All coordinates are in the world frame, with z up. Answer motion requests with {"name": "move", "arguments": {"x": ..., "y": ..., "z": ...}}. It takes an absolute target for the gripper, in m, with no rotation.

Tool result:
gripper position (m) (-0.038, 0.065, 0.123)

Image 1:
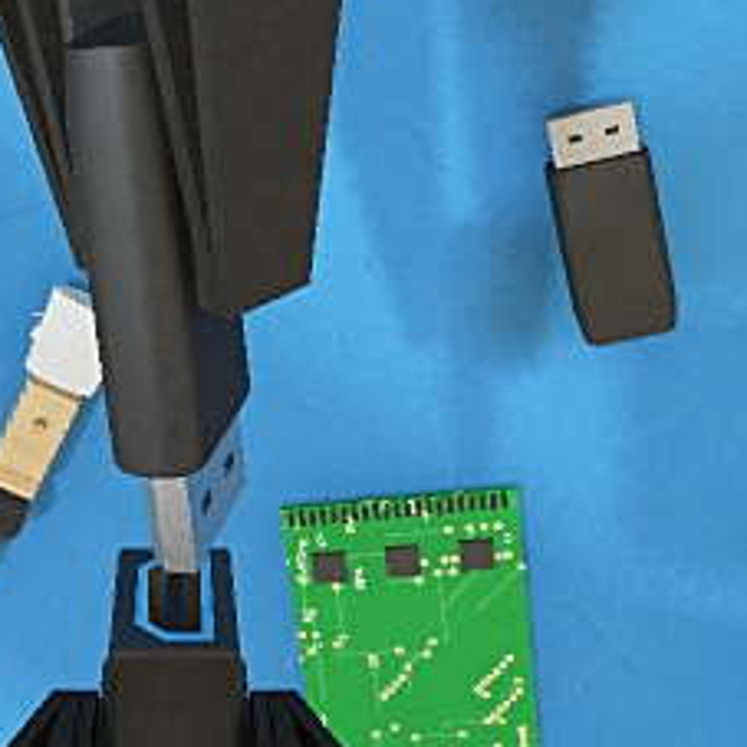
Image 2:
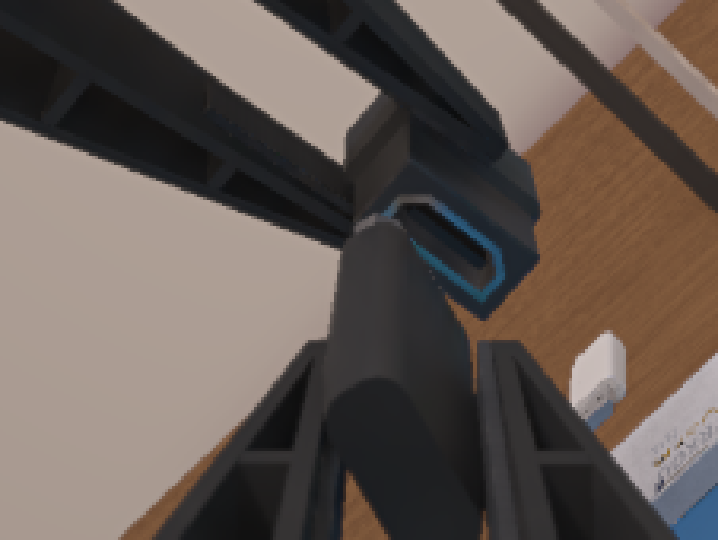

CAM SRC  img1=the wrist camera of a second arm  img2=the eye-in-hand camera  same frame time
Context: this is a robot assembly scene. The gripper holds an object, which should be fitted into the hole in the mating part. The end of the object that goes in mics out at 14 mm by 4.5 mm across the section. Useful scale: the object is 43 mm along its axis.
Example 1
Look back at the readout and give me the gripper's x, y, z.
(-0.038, 0.065, 0.123)
